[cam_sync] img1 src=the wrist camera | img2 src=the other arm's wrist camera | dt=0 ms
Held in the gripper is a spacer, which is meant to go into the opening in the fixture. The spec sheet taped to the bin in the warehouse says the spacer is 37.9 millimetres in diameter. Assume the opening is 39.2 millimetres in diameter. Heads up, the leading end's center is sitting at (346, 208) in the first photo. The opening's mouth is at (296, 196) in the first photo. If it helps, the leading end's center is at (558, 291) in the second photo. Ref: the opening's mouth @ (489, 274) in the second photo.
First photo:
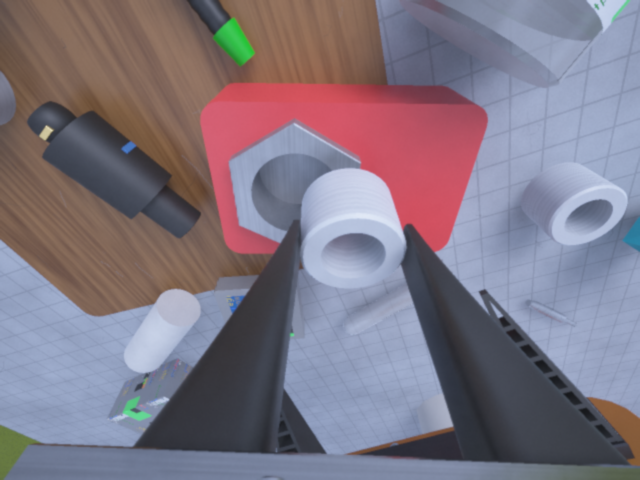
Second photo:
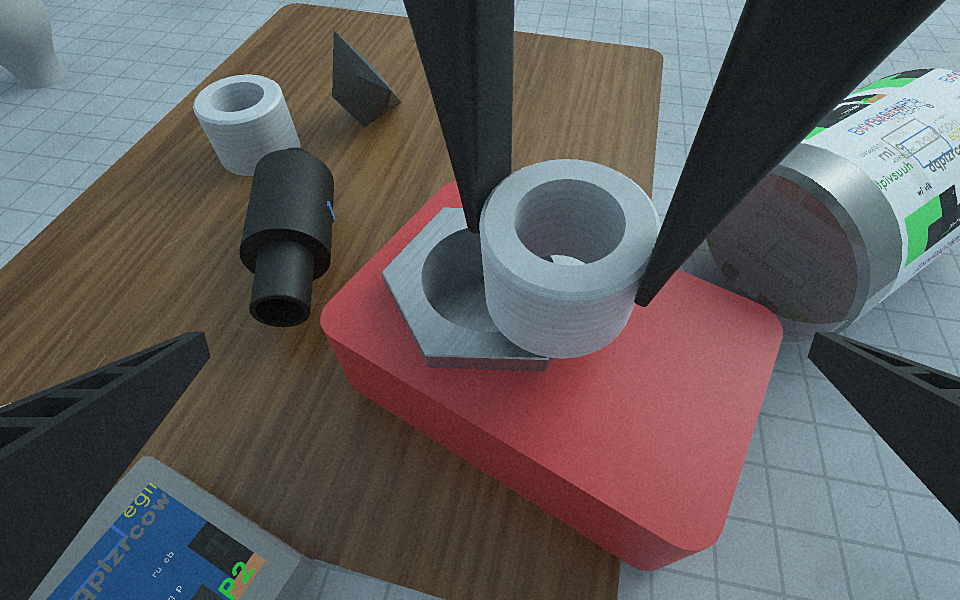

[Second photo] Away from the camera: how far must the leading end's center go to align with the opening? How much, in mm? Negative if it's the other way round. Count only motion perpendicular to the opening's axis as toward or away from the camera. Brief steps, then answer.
The second photo: leading end at (558, 291), opening at (489, 274)
The first photo: leading end at (346, 208), opening at (296, 196)
Let g be the gap along the axis, d the offset away from the second photo's camera, and s the offset to the right in the second photo
s ≈ 19.2 mm
In the second photo it looks -4.0 mm out along the axis: 0.62 g + 0.78 d - 0.09 s = -4.0
In the first photo it looks 3.2 mm out along the axis: 0.49 g - 0.76 d - 0.43 s = 3.2
Solving: g = 8.4 mm, d = -9.6 mm
Answer: 9.6
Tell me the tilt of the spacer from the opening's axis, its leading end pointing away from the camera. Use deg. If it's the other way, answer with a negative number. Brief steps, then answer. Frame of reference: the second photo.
If it were straight, the spacer would be seen about 37° from end-on
It's seen about 32° from end-on
Its tail end leans 37 - 32 = 5° toward the camera, so its leading end points away from the camera
Answer: 5
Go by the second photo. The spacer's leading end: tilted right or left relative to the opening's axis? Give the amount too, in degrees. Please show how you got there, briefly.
Leading end at (558, 291)
20 mm back along its center line: (565, 245)
If it were straight, that would be at (569, 239)
The difference has a component of 4.0 px left
At about 4.47 px/mm, that's 4.0 / 4.47 = 0.9 mm
Its tail end leans asin(0.9 / 20) = 3° that way, so its leading end points right
Answer: Right, 3°
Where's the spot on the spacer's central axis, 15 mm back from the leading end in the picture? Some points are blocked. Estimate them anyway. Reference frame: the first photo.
(349, 231)
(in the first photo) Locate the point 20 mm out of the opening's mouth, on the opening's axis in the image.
(294, 221)
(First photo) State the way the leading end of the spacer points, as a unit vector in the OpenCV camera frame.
[-0.02, -0.68, 0.73]
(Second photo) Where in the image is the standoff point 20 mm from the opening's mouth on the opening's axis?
(490, 225)
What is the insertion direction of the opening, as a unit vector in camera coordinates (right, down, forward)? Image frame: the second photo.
[0.00, 0.58, 0.82]
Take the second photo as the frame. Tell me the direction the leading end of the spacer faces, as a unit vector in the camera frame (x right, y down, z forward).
[0.06, 0.51, 0.86]
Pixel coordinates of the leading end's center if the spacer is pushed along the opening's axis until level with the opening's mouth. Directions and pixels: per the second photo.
(554, 309)
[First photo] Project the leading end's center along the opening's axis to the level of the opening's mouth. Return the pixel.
(344, 198)
